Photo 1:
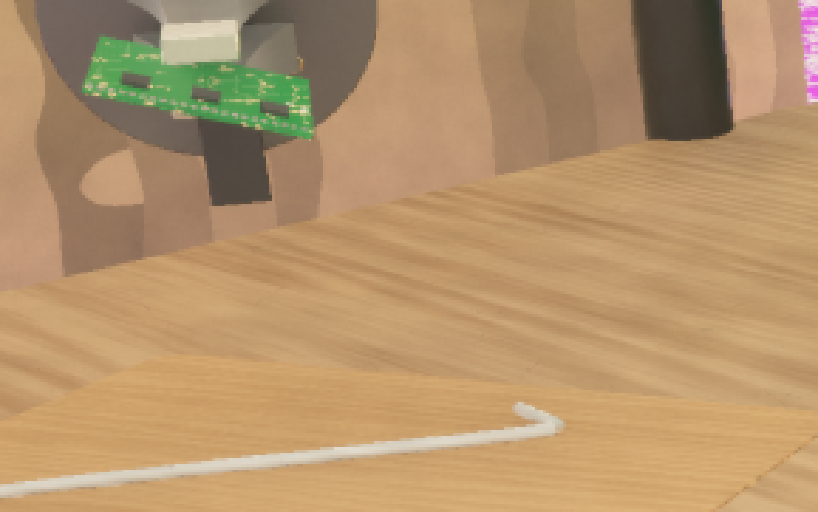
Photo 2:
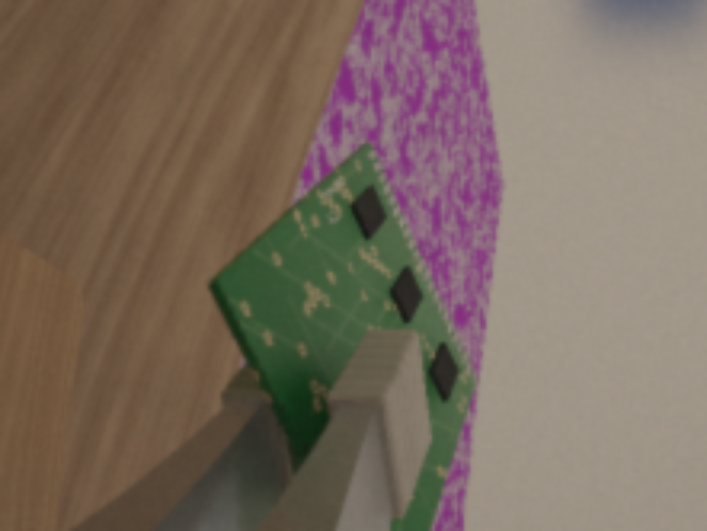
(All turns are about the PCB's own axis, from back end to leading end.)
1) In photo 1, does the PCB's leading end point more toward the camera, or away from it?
toward
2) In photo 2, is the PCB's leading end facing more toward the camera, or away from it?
away
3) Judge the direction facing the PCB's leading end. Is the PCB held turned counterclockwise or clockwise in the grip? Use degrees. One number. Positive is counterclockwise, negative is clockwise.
-19.0
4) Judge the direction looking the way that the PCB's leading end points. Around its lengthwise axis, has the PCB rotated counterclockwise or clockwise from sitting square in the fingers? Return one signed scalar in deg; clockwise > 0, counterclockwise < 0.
-19.0
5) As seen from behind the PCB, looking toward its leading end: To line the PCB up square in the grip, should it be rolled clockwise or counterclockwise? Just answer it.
clockwise
